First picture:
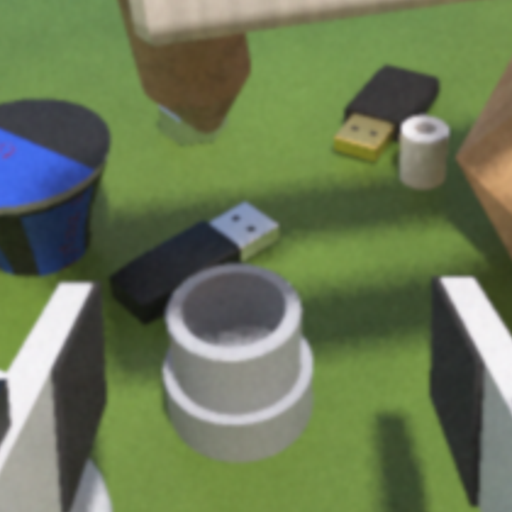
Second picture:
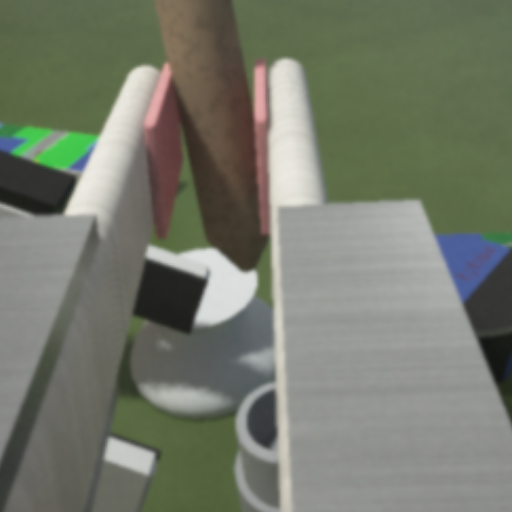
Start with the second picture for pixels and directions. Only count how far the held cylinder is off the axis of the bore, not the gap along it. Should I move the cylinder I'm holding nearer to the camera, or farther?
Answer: I should move it nearer.

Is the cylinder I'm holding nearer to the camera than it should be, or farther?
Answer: It's farther than it should be.

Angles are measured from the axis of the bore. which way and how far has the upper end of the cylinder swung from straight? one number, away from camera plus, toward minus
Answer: +7°

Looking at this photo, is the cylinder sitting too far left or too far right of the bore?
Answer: It's sitting too far left.

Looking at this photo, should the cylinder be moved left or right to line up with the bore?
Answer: It should be moved right.

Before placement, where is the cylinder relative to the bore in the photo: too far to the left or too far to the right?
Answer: It's too far to the left.

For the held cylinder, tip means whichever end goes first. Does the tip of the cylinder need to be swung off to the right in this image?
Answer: No.

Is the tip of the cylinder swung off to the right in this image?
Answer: Yes.

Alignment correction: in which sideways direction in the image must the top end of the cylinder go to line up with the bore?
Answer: Right
